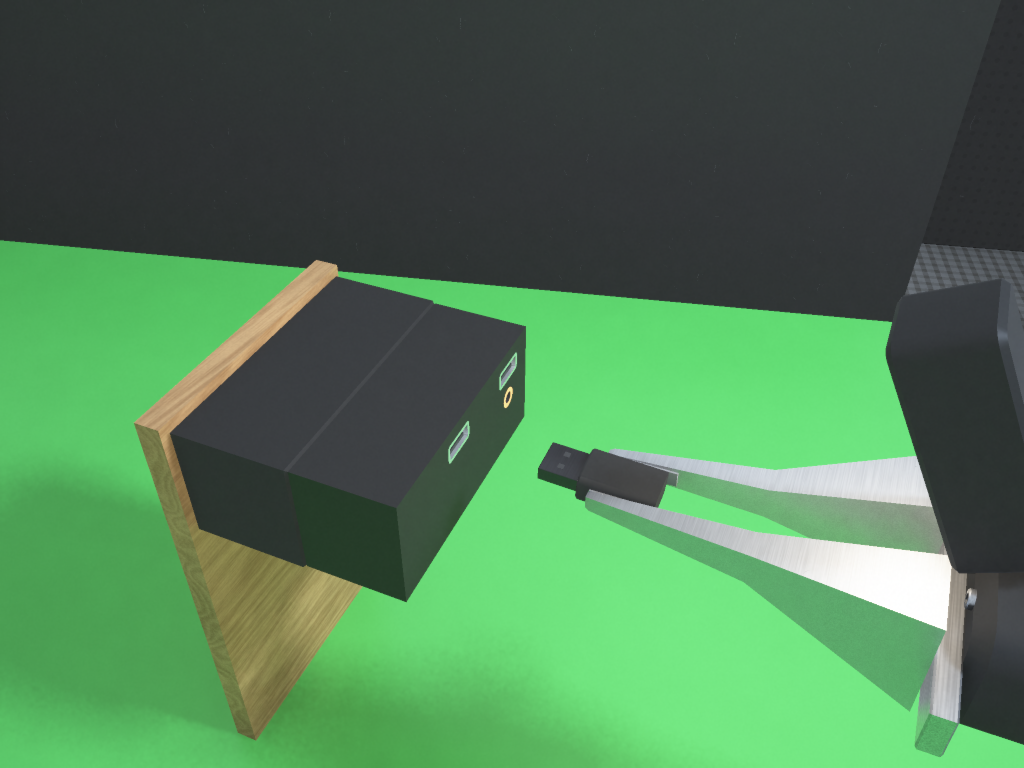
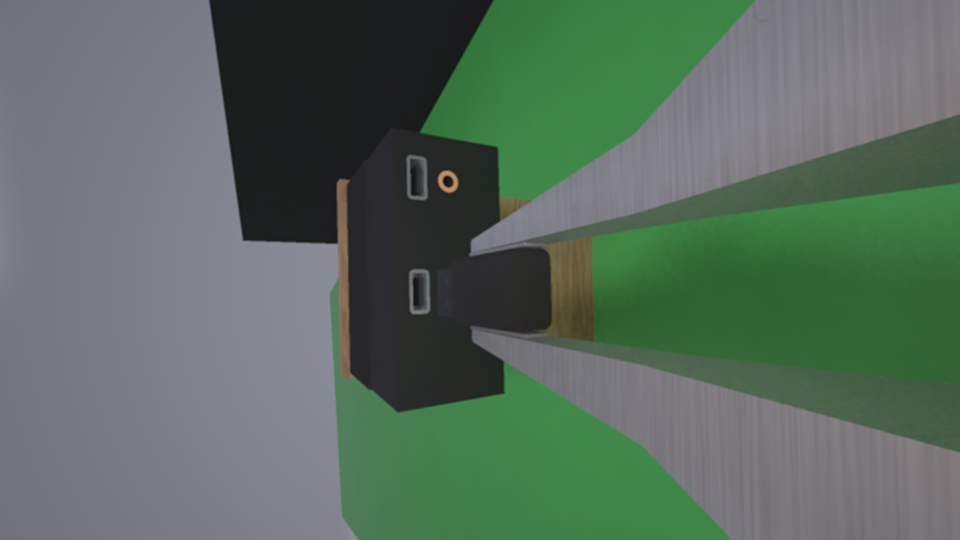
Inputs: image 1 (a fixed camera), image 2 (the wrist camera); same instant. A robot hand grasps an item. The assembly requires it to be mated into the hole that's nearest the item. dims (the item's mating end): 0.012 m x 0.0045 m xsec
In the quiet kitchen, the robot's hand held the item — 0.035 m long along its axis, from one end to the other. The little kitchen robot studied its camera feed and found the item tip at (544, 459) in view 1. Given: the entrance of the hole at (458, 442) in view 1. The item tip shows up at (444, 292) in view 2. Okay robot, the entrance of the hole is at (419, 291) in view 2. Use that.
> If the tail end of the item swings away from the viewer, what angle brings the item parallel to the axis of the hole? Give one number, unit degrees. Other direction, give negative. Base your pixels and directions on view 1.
-2.5
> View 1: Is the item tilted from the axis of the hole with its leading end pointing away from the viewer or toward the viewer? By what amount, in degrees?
toward, 2.5°
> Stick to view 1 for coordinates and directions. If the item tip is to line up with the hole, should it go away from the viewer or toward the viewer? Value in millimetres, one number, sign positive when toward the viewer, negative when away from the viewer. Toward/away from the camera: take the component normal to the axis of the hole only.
-2.9
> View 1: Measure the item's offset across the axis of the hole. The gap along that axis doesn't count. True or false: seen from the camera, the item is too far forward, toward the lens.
True
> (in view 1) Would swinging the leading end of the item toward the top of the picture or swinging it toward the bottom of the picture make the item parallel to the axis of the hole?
down
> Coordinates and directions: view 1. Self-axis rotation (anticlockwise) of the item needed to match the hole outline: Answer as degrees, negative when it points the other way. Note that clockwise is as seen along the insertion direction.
0.6
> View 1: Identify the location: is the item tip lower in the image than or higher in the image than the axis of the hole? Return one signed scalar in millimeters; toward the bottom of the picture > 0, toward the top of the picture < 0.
-2.2
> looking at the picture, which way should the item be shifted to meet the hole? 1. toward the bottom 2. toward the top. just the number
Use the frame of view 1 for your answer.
1
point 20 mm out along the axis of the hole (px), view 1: (520, 460)
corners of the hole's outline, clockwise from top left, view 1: (467, 423), (467, 435), (450, 460), (449, 449)
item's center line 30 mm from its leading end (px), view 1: (644, 492)
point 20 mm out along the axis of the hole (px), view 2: (445, 291)
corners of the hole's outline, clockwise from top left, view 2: (412, 273), (426, 273), (426, 310), (413, 310)
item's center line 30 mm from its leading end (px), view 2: (516, 289)
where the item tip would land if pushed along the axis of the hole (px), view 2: (408, 293)
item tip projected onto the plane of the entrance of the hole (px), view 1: (457, 433)
